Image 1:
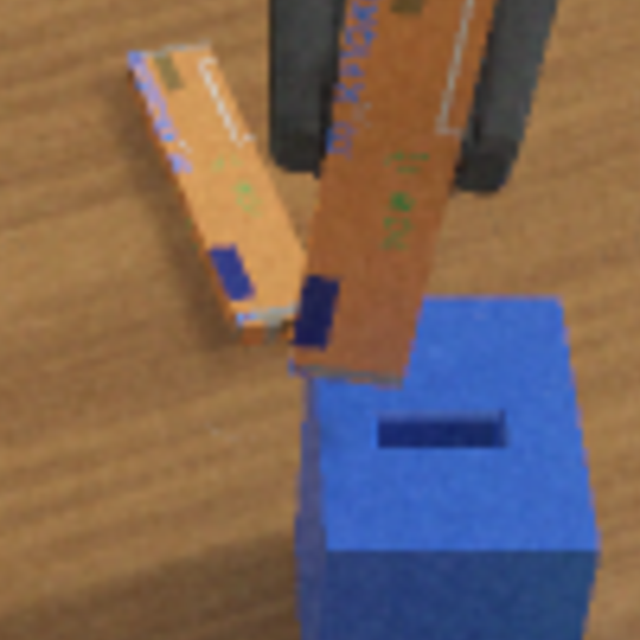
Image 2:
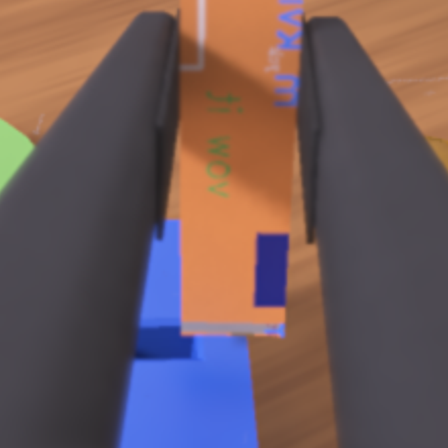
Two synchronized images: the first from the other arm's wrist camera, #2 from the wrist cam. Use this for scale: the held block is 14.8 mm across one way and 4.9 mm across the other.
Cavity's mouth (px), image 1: [438, 427]
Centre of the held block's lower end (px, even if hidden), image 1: [345, 368]
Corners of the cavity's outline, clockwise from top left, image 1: [376, 412], [498, 412], [502, 442], [378, 442]
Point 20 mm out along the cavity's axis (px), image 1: [453, 307]
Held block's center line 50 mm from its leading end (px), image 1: [402, 92]
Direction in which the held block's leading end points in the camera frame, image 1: [0.01, 0.51, 0.86]
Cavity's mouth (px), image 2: [144, 339]
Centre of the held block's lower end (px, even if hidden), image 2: [232, 325]
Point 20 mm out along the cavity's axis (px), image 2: [150, 259]
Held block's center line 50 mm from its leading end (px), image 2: [240, 38]
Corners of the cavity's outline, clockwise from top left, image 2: [91, 324], [195, 322], [197, 355], [91, 357]
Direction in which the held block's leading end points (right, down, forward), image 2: [-0.04, 0.82, 0.58]
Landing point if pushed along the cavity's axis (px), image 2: [228, 354]
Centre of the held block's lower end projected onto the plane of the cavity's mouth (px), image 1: [341, 412]
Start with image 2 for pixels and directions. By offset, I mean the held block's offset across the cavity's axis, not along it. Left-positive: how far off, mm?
-13 mm
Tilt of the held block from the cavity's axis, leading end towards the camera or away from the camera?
Towards
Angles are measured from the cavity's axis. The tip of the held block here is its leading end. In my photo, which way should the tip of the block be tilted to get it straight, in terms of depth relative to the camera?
Away from the camera
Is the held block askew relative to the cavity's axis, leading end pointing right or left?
Right
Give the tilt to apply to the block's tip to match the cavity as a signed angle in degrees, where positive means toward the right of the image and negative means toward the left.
-4.8°
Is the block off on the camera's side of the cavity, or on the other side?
the camera's side
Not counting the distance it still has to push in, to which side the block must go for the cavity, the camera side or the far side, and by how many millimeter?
To the far side, 1 mm.
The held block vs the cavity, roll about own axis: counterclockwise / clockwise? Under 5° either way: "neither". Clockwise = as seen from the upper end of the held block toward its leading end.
Clockwise
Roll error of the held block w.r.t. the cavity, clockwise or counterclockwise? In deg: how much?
Clockwise, 6.2°
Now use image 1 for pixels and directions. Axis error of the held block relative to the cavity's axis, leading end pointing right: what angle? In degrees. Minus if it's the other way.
-4.5
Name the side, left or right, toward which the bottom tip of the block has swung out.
left
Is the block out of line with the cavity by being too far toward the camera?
No
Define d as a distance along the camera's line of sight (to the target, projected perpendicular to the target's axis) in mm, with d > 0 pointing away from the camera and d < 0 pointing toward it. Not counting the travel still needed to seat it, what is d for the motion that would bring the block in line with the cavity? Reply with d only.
-1
